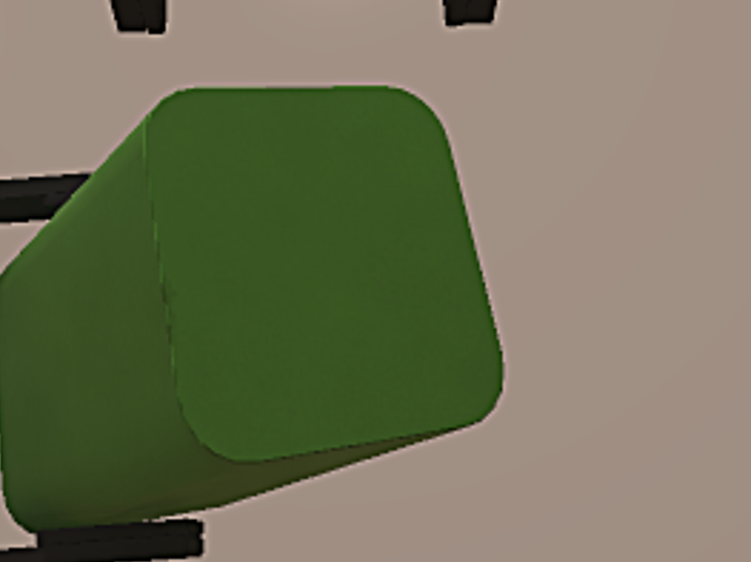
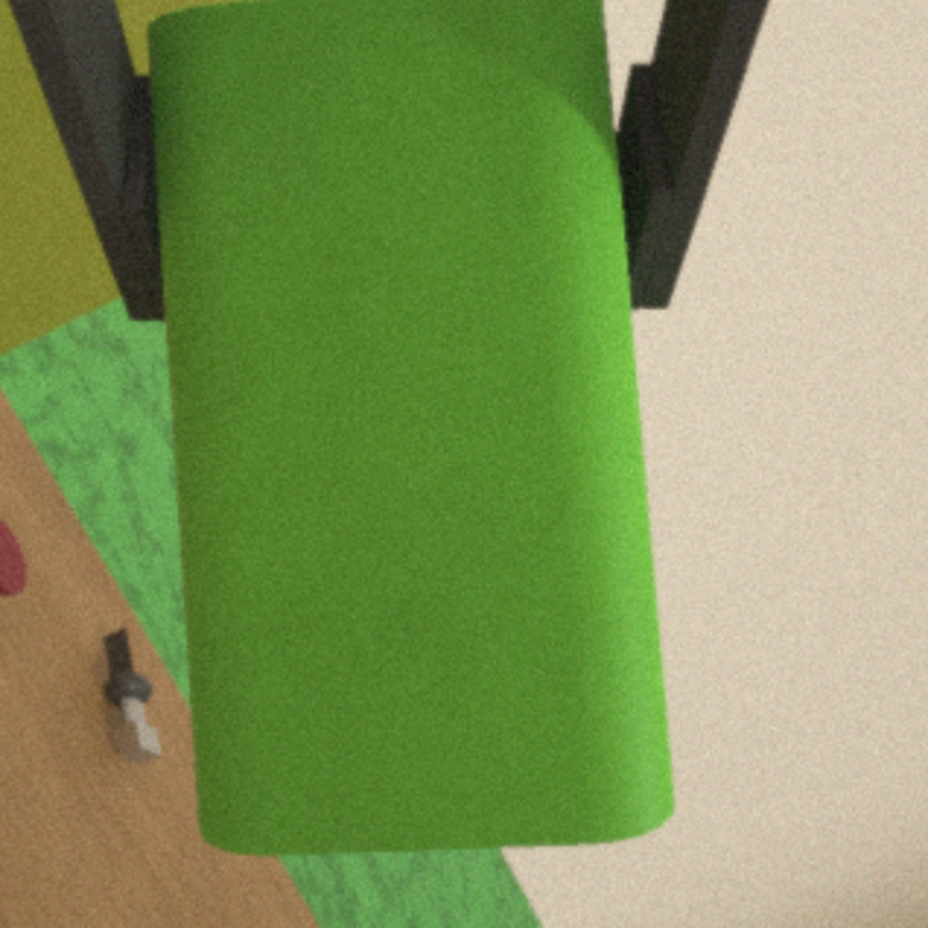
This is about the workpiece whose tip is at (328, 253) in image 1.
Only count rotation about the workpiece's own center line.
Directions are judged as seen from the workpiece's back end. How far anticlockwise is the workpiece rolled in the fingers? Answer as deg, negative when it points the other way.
-6

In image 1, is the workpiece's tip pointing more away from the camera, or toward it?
toward

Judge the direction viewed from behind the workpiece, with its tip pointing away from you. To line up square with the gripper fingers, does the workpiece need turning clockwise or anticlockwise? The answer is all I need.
anticlockwise
